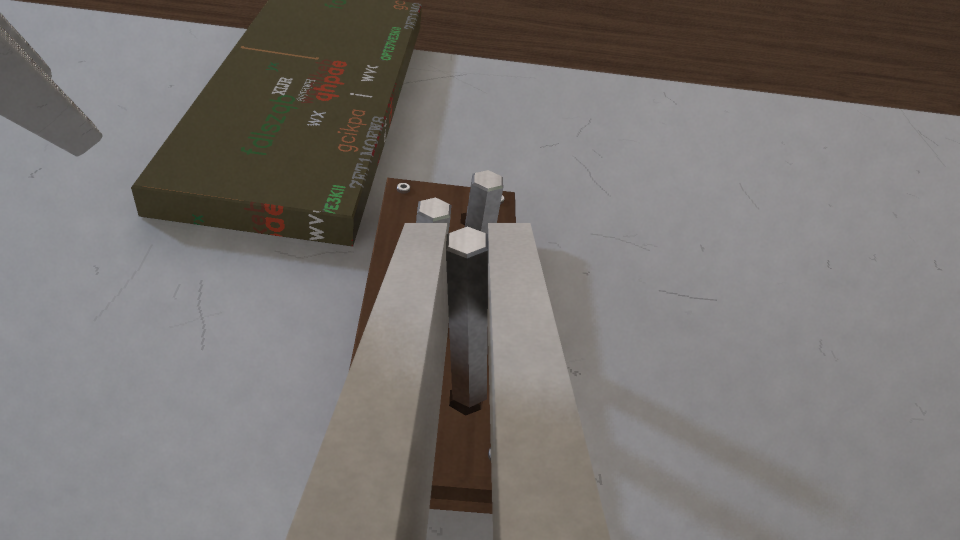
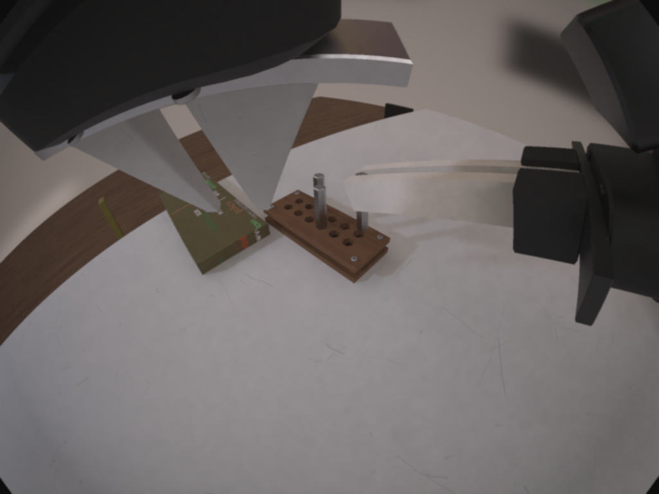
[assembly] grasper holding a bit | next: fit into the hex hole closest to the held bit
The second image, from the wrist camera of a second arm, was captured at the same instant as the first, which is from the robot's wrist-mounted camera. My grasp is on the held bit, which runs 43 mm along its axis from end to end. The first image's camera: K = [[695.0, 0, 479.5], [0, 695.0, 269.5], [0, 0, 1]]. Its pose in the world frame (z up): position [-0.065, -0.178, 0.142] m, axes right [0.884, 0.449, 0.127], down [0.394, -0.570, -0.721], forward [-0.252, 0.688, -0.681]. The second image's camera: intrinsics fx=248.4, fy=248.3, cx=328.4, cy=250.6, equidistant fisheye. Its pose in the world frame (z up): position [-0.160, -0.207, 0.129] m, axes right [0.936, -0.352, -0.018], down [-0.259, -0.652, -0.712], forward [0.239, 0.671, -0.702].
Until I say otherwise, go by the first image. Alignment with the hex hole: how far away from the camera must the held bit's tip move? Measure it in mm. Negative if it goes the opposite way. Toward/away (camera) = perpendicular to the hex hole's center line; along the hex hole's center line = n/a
2.9
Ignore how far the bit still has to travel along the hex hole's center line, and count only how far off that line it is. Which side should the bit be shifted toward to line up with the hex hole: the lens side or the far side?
the far side
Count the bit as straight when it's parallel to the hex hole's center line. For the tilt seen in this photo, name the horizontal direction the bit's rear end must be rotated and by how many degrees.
Right, 7°
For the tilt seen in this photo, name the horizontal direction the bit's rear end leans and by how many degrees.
Left, 7°
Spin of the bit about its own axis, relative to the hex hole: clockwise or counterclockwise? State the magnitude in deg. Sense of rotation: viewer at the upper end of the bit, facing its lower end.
counterclockwise, 1°
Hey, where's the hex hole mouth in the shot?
(466, 399)
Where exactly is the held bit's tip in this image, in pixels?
(469, 392)
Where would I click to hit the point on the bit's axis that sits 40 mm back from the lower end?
(467, 253)
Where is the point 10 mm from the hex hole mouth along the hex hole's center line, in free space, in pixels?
(471, 371)
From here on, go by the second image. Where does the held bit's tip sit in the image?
(362, 228)
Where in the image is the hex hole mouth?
(358, 233)
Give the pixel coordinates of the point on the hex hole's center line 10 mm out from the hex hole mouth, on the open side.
(359, 222)
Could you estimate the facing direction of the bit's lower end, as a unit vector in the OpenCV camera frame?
[0.11, 0.64, 0.76]
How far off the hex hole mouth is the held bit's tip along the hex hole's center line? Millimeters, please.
6.6 mm
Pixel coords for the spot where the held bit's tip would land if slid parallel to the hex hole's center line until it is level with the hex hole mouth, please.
(362, 235)
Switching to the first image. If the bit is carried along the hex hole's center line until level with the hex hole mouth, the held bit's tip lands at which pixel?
(466, 410)
